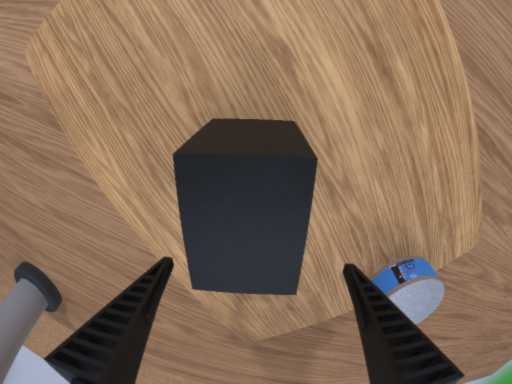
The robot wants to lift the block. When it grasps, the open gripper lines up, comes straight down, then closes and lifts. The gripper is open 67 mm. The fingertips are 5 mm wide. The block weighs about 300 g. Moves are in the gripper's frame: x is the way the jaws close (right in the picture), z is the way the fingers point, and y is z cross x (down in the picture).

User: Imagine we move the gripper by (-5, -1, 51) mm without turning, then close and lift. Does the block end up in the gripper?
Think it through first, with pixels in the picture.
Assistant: Open fingertips: (192, 200) and (312, 204)
Their height above the table: 48 mm
Way in: clear.
The fingers overlap it by 33 mm from their tips.
Width at the pads: 55 mm
Once gripped, the pads press on it head-on.
Weight: about 300 g
Center of mass: (248, 195), 1 mm horizontally from the middle of where it's gripped
The pads can hold that.
Answer: Yes.

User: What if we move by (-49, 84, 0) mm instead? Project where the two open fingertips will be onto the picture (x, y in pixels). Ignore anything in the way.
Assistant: (130, 345) and (229, 361)

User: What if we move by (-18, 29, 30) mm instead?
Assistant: (168, 261) and (287, 268)

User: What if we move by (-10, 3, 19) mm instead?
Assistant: (165, 237) and (309, 244)
